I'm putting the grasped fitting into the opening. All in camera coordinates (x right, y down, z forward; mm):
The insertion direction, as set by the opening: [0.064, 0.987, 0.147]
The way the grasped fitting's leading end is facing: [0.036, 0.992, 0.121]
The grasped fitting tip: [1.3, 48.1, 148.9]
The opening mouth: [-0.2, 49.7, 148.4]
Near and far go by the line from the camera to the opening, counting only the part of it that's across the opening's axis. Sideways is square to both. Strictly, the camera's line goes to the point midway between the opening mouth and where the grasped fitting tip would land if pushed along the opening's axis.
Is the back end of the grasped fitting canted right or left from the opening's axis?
Right
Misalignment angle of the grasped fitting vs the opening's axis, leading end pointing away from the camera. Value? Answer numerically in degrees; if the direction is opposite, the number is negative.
-1
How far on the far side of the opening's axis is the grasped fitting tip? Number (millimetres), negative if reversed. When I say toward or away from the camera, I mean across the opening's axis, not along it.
0.7
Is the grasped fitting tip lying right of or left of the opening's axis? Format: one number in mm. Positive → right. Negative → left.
1.7
